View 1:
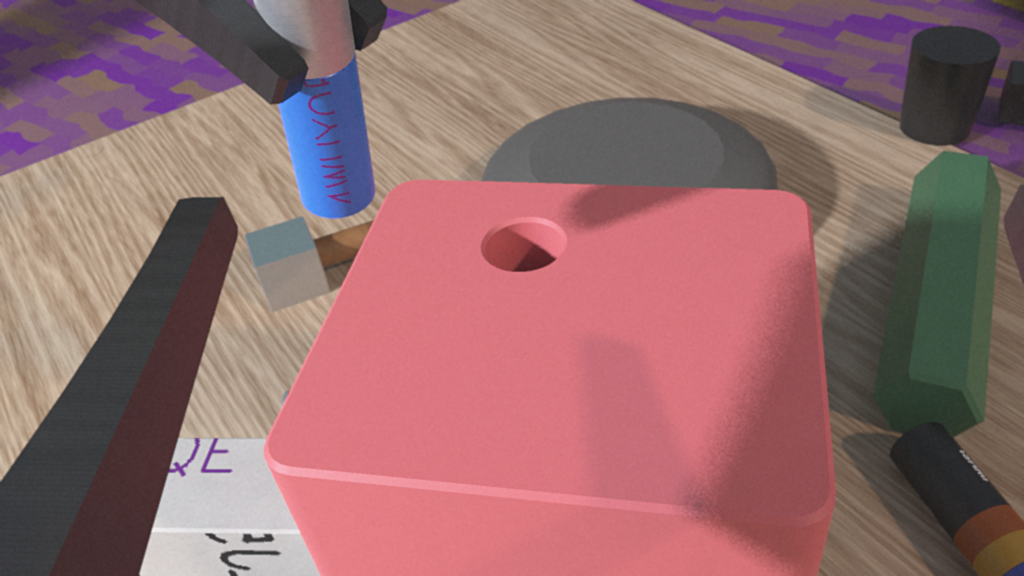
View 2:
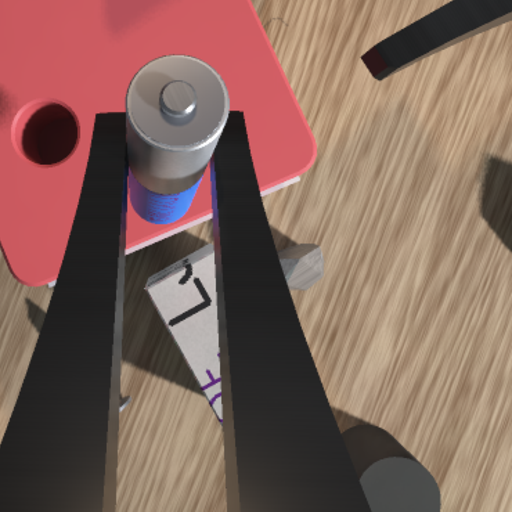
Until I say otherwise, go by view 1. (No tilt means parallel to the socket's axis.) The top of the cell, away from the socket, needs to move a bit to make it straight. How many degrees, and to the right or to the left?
5° to the left
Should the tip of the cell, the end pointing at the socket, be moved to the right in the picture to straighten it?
Yes
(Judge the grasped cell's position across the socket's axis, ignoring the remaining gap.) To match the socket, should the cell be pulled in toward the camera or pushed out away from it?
Pushed out
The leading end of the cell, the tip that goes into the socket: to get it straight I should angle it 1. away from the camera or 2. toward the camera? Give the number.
2
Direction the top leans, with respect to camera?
Toward the camera.
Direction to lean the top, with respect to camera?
Away from the camera.
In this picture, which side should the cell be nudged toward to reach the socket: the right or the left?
It should be nudged toward the right.
